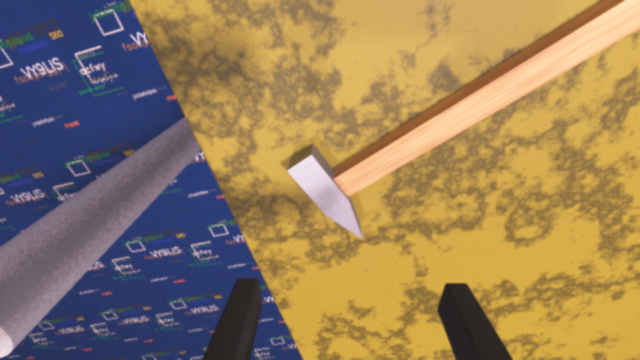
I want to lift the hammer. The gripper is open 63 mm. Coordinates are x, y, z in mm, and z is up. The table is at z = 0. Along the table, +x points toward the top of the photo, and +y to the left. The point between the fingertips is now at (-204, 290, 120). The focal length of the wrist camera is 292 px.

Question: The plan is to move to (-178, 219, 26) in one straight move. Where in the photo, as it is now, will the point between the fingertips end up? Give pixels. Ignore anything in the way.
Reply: (462, 132)

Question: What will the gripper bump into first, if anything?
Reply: Nothing

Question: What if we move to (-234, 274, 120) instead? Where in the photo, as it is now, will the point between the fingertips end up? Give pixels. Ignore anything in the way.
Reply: (386, 347)

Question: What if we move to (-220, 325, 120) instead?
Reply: (254, 322)
